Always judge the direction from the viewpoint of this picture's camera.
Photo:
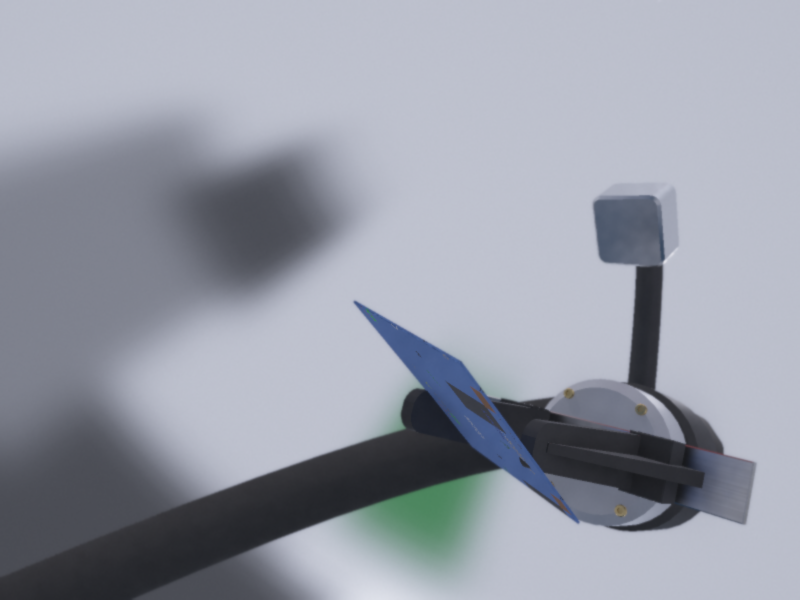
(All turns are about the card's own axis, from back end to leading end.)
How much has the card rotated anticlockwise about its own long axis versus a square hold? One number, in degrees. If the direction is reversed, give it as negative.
-17
